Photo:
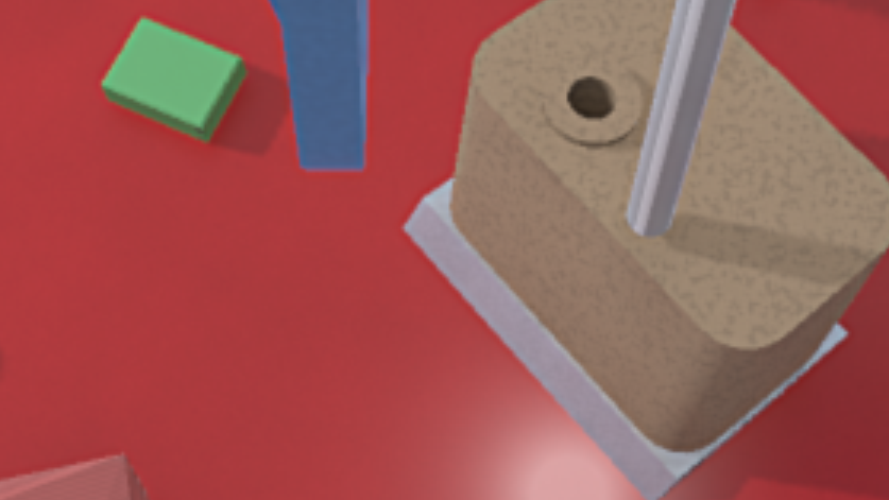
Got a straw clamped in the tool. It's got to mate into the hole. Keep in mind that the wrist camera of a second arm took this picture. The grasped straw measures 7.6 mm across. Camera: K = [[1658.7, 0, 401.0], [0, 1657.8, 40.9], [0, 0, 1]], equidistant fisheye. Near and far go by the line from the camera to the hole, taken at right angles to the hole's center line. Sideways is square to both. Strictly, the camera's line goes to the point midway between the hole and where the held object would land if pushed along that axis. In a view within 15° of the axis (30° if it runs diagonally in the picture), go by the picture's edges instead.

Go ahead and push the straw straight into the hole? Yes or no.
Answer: No. Swing the straw's back end 3° to the right, pivoting on its tip. Shift the straw 15.5 mm to the left and 19.1 mm further from the camera. Then push it straight in.
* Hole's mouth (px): (592, 98)
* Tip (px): (649, 216)
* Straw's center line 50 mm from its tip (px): (693, 50)
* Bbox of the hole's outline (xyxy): [567, 76, 616, 119]
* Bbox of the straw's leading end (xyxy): [626, 195, 672, 237]
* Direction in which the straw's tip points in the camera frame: [0.01, 0.55, 0.84]
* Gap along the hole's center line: 1.4 mm
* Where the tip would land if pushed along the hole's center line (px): (648, 220)
